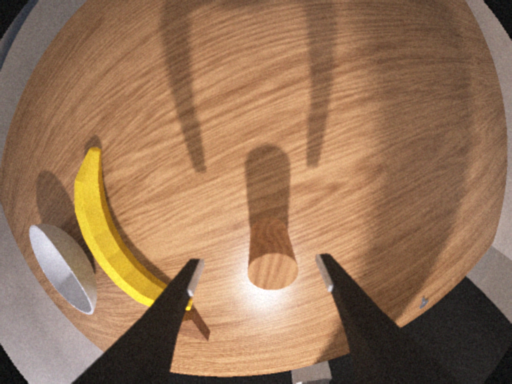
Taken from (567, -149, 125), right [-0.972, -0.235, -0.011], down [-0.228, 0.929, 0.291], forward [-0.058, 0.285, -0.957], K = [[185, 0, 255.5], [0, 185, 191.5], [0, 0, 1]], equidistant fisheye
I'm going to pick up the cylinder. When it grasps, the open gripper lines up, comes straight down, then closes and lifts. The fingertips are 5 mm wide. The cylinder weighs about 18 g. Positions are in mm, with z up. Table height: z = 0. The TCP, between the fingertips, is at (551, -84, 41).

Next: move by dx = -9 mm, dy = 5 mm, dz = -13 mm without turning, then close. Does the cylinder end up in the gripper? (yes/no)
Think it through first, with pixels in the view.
Open fingertips: (222, 258) and (319, 253)
Their height above the table: 28 mm
Way in: clear.
The fingers overlap it by 18 mm from their tips.
Width at the pads: 28 mm
Once gripped, the pads press on it head-on.
Weight: about 18 g
Center of mass: (270, 251), 1 mm horizontally from the middle of where it's gripped
The pads can hold that.
Answer: yes

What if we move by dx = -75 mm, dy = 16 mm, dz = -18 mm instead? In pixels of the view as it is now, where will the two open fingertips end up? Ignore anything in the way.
(307, 279) and (377, 266)

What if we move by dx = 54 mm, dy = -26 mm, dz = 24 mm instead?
(100, 215) and (223, 215)

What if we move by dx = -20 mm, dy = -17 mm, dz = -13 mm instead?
(244, 235) and (345, 227)
